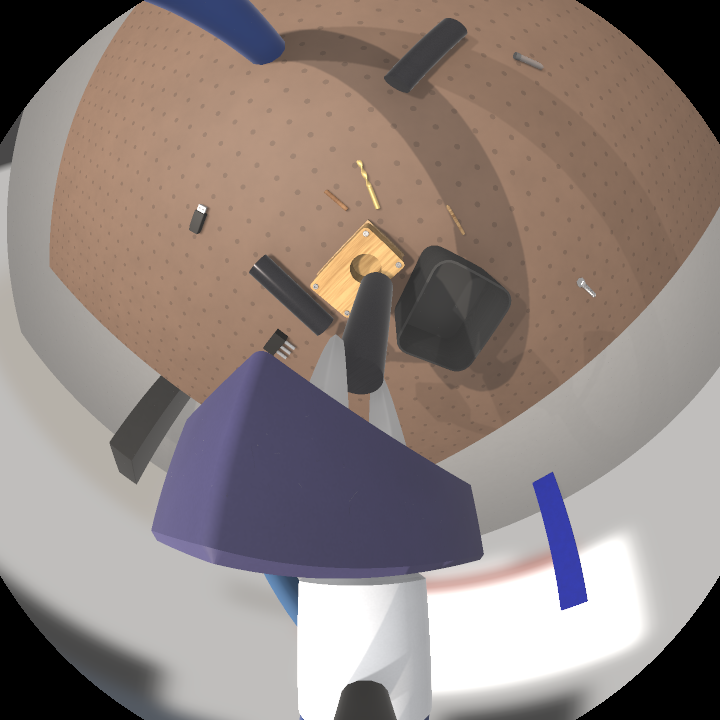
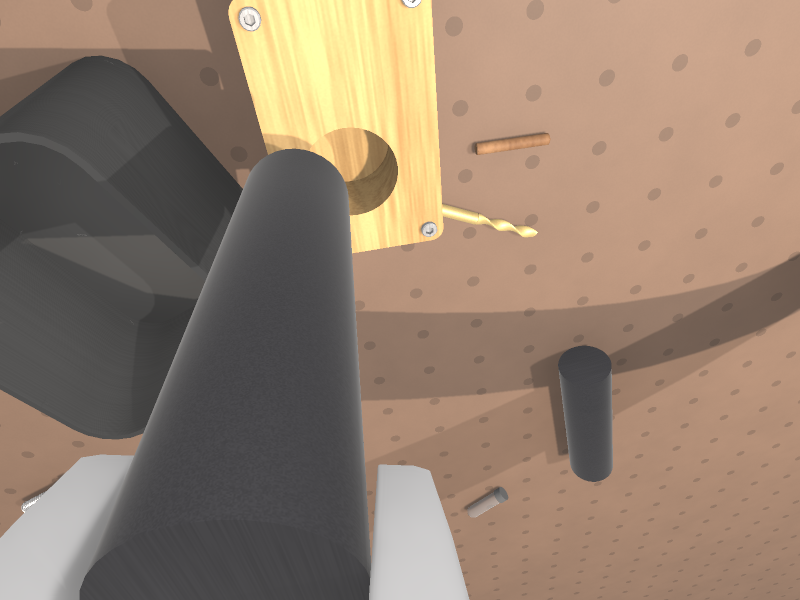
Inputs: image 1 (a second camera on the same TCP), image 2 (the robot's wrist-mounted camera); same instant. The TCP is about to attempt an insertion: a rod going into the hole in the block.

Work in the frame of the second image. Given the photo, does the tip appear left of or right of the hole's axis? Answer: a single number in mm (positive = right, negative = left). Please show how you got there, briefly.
Tip at (297, 199), hole at (351, 174)
Gap along the axis ≈ 15.6 mm
Pushed straight in, it lands at (297, 176)
Its miss has a component of 53.3 px left
Scale that way ≈ 3.02 px/mm
Offset = 53.3 / 3.02 = 17.6 mm
Answer: -17.6
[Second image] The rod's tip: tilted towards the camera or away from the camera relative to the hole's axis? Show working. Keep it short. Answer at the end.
Tip at (297, 199)
50 mm back along its center line: (284, 282)
If it were straight, that would be at (294, 303)
The difference has a component of 20.2 px towards the camera
At about 3.38 px/mm, that's 20.2 / 3.38 = 6.0 mm
Its back end leans asin(6.0 / 50) = 7° that way, so its tip points away from the camera
Answer: away
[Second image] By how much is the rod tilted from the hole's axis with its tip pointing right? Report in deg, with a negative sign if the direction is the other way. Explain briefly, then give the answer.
Tip at (297, 199)
50 mm back along its center line: (284, 282)
If it were straight, that would be at (294, 303)
The difference has a component of 8.0 px left
At about 4.39 px/mm, that's 8.0 / 4.39 = 1.8 mm
Its back end leans asin(1.8 / 50) = 2° that way, so its tip points right
Answer: 2
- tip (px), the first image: (376, 287)
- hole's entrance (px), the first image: (365, 269)
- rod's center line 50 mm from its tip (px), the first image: (370, 313)
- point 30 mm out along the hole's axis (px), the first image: (363, 278)
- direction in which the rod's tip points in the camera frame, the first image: [0.15, -0.66, 0.74]
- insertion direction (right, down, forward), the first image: [0.08, -0.58, 0.81]
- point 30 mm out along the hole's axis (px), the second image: (358, 220)
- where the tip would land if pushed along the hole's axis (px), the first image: (376, 281)
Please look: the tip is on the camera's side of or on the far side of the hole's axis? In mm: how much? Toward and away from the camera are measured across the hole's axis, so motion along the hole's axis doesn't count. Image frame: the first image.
far side, 12.2 mm
